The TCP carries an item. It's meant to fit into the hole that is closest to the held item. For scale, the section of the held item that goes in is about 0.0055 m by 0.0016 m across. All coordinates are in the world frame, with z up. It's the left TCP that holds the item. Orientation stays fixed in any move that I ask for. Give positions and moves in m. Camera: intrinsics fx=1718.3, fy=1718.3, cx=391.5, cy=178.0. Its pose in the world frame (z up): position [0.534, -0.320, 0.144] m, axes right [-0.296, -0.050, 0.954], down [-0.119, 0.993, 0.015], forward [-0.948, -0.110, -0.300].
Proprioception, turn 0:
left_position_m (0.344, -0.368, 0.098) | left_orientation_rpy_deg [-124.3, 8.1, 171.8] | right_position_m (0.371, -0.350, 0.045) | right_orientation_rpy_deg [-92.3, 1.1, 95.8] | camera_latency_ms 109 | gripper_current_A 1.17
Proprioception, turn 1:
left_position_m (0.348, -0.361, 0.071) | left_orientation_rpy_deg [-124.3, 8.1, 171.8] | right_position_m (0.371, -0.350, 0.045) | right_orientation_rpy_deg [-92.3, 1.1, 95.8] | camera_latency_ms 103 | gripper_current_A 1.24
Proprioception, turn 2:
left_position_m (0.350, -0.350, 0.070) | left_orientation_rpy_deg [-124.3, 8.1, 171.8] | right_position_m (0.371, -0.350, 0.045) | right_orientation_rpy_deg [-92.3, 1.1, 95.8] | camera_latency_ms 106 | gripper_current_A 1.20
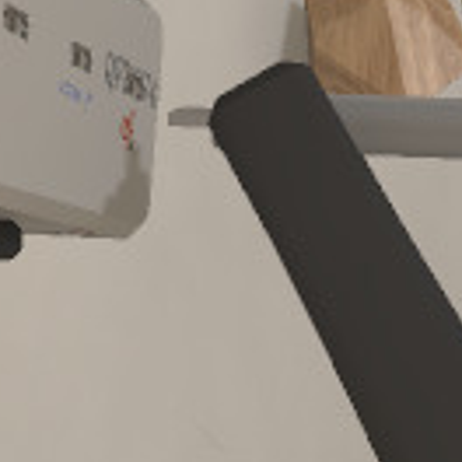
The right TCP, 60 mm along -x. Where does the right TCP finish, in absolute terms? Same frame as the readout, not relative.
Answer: (0.311, -0.350, 0.045)
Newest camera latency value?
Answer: 106 ms
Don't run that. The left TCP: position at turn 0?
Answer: (0.344, -0.368, 0.098)
